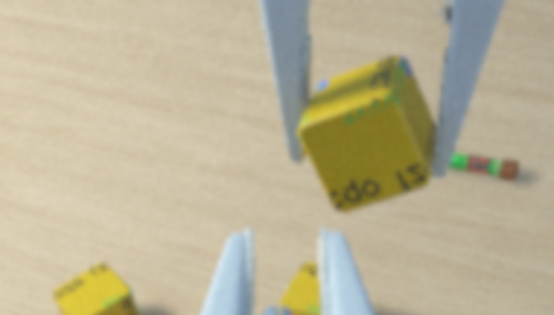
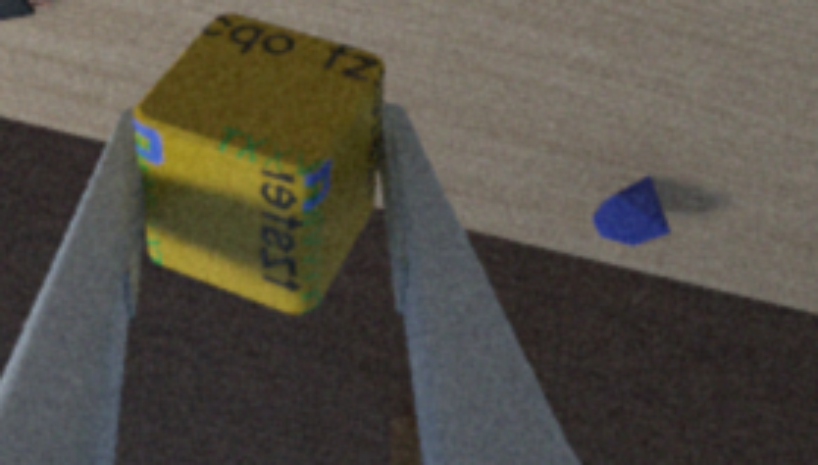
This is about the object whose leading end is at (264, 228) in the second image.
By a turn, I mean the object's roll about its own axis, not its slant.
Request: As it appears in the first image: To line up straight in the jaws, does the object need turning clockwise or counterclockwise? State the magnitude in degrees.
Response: clockwise, 27°

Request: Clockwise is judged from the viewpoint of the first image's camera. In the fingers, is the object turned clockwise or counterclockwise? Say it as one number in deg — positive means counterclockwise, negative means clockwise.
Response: 27

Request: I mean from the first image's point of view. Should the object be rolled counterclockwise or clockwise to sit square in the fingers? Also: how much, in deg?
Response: clockwise, 27°

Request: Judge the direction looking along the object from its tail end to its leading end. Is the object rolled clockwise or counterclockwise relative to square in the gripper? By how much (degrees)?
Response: clockwise, 27°
